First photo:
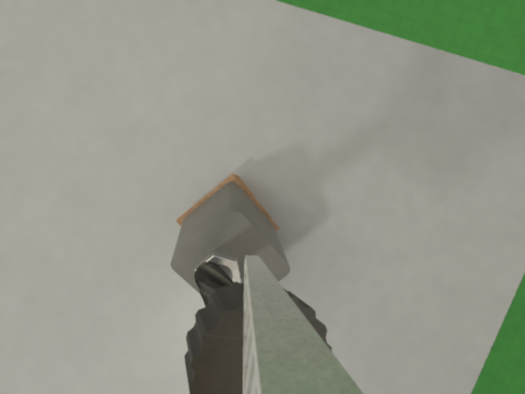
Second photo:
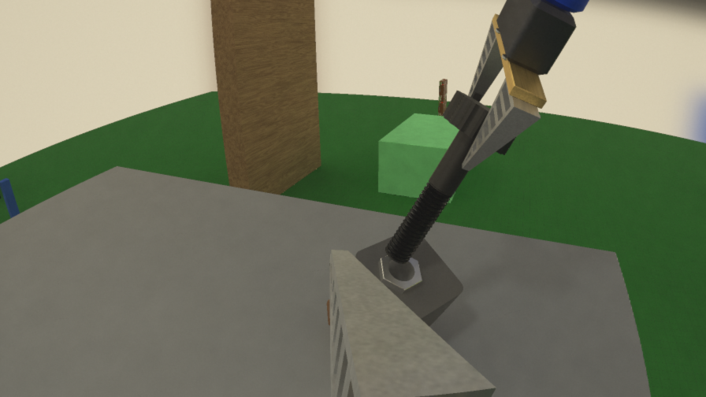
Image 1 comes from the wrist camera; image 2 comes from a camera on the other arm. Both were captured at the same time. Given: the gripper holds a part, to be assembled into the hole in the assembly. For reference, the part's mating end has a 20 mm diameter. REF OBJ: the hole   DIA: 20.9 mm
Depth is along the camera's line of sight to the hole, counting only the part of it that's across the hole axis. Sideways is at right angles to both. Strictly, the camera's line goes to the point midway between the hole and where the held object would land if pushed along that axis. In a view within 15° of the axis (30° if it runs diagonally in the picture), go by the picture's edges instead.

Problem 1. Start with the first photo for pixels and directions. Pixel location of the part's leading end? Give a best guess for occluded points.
[208, 275]
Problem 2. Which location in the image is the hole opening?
[218, 276]
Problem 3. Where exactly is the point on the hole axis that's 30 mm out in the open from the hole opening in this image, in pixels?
[218, 303]
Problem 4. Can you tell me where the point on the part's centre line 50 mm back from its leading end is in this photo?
[222, 297]
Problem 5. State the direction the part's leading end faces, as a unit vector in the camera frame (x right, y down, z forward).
[-0.32, 0.00, 0.95]
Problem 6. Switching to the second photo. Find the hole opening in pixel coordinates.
[401, 269]
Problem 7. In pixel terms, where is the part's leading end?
[396, 255]
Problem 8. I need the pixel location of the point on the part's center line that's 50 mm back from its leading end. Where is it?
[432, 201]
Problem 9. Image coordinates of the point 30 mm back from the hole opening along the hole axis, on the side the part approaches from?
[416, 245]
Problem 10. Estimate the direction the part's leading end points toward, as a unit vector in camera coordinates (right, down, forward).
[-0.44, 0.80, 0.41]
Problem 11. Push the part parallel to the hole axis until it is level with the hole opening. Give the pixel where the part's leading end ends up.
[393, 260]
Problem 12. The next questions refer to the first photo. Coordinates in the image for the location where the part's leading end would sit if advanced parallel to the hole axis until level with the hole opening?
[208, 269]
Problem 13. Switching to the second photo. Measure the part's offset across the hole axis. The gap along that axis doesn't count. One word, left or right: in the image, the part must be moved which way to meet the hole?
right
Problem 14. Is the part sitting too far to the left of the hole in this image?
Yes
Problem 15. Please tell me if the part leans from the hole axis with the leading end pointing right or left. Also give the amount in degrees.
Left, 3°
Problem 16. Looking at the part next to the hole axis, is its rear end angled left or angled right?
Right
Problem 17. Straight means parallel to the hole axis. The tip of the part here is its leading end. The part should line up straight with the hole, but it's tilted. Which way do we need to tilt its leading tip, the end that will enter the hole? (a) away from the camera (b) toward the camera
a
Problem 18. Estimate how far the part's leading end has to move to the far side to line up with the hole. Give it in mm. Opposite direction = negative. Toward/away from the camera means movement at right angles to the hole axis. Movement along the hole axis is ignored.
-3.0
